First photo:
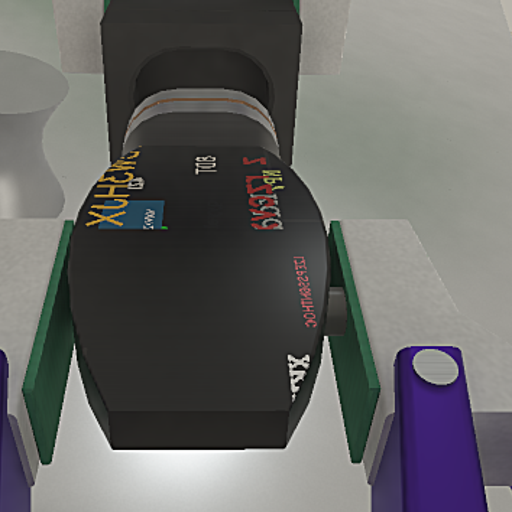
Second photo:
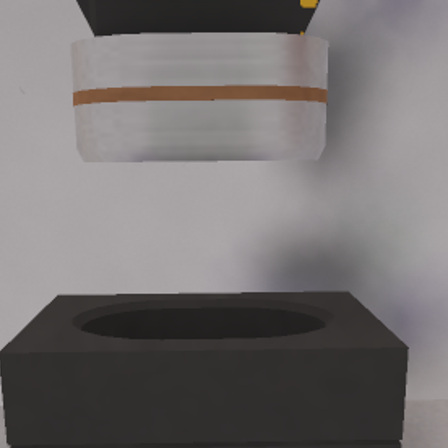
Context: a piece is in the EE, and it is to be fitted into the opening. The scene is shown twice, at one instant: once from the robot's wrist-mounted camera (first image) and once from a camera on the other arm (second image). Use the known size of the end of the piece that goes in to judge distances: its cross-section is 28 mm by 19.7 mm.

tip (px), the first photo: (201, 134)
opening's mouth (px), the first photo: (201, 98)
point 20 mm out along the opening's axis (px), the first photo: (201, 139)
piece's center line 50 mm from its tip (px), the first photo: (199, 300)
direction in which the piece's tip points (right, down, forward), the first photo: [-0.01, -0.50, 0.86]
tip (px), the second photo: (201, 160)
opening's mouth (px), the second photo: (203, 316)
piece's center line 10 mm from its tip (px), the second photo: (199, 65)
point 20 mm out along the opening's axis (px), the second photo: (201, 142)
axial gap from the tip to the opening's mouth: 18.0 mm
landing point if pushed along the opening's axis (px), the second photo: (203, 316)
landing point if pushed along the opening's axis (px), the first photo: (201, 98)
